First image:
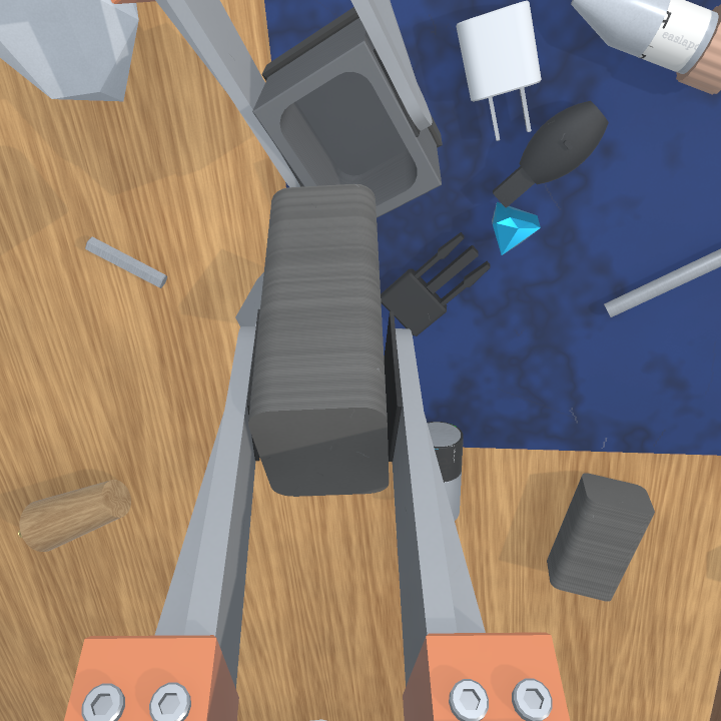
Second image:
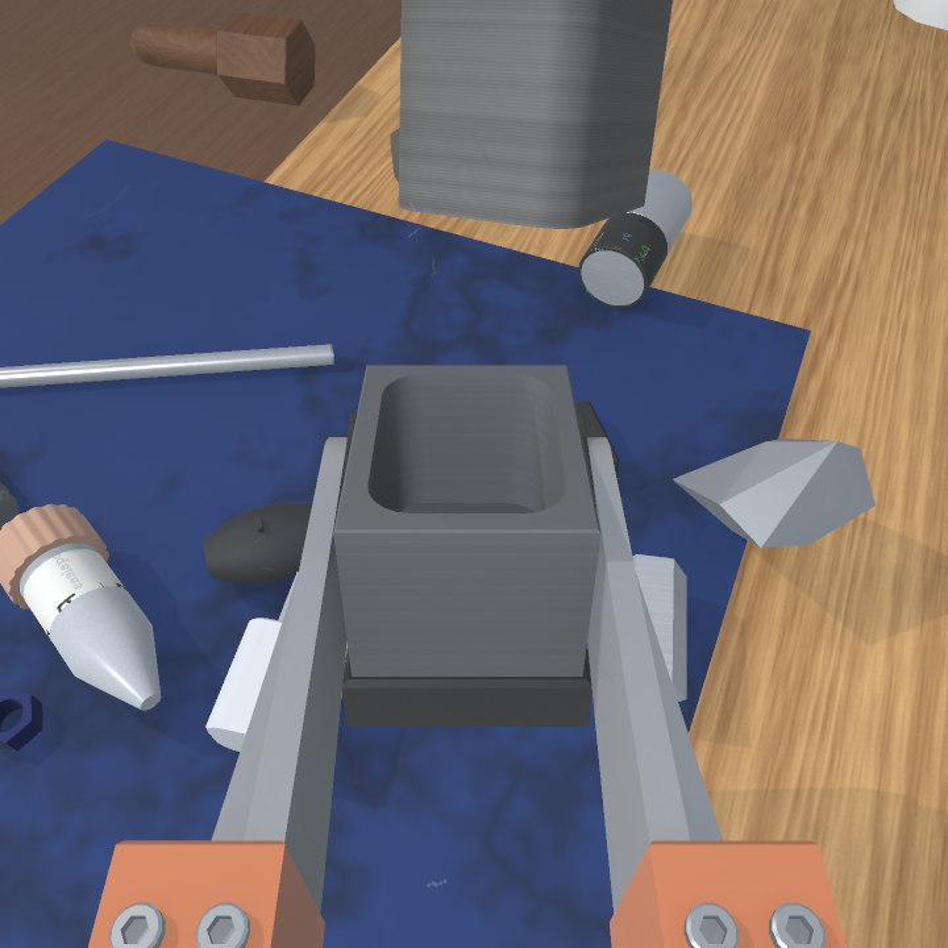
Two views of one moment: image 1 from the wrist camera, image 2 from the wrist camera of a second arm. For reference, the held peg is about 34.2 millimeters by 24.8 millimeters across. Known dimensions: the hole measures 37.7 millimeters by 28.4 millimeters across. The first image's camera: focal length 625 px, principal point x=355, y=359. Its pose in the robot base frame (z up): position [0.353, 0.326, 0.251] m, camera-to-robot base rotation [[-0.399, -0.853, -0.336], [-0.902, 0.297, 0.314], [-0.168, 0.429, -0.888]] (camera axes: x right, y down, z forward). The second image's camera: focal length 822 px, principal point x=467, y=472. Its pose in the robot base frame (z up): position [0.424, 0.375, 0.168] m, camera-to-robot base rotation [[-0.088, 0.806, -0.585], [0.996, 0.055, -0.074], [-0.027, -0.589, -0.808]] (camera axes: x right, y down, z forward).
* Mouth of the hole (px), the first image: x=350, y=150
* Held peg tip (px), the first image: x=328, y=241
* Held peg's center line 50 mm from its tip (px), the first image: x=325, y=407
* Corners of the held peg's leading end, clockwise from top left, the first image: x=268, y=188, x=374, y=182, x=378, y=286, x=289, y=290
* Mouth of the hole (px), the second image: x=467, y=435
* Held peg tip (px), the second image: x=528, y=205
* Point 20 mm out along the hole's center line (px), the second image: x=467, y=317
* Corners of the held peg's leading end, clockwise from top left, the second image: x=384, y=207, x=500, y=186, x=652, y=203, x=568, y=231
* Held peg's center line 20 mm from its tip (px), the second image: x=542, y=39
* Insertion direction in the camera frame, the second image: [0.00, 0.80, 0.60]
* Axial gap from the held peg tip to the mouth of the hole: 33.6 mm
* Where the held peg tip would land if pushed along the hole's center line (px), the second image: x=519, y=413
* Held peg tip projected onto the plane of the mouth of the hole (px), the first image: x=336, y=182
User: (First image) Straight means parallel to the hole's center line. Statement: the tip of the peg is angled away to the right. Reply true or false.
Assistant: false
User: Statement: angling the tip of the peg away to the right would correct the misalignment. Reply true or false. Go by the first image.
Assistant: true
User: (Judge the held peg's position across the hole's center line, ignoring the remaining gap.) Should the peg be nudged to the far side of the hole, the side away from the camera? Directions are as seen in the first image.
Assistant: No
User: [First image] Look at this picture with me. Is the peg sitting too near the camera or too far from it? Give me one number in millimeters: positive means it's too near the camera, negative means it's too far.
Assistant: -10.2 mm
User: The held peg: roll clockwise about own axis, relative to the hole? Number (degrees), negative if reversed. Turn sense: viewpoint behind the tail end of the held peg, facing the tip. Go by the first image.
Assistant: +28
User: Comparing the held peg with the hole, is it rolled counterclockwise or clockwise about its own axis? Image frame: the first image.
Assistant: Clockwise
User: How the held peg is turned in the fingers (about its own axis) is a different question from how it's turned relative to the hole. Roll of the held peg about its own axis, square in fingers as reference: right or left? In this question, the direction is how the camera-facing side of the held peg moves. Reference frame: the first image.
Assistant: Left
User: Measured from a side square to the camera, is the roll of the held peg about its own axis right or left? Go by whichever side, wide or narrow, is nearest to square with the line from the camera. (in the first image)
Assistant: Left
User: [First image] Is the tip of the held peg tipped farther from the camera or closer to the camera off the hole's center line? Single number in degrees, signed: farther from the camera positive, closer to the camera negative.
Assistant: -11
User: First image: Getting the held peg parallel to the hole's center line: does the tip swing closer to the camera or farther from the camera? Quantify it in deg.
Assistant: Farther, 11 degrees
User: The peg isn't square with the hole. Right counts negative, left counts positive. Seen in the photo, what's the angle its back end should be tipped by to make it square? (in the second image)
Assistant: 3°
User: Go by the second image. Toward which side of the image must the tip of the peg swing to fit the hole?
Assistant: Right
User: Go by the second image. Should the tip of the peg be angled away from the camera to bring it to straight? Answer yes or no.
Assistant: yes
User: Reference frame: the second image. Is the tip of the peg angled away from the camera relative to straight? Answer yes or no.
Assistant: no
